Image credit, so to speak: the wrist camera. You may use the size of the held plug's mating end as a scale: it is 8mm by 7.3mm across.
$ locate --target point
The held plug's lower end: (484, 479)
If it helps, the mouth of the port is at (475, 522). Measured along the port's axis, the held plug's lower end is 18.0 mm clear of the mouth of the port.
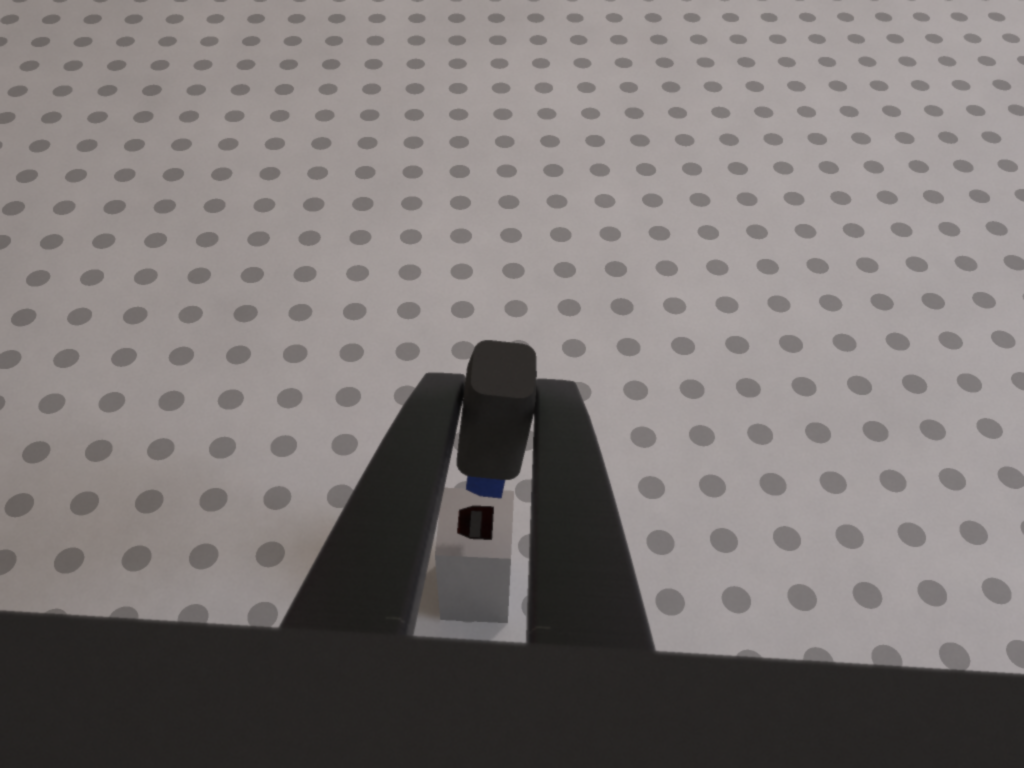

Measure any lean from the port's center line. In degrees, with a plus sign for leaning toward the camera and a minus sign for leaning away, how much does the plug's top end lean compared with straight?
+5°

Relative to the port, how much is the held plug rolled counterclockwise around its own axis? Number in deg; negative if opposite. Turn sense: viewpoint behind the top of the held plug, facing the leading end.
-1

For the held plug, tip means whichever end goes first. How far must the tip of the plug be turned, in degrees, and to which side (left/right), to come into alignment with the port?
5 degrees, right

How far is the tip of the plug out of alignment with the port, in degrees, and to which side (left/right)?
5 degrees, left

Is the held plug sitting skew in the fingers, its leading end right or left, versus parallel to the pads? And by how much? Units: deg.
Left, 5°
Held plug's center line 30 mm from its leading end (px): (498, 399)
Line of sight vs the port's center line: 30°
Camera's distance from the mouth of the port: 20.6 cm
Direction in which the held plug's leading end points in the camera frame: [-0.11, 0.55, 0.83]
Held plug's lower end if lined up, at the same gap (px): (474, 477)
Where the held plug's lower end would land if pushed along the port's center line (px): (484, 524)
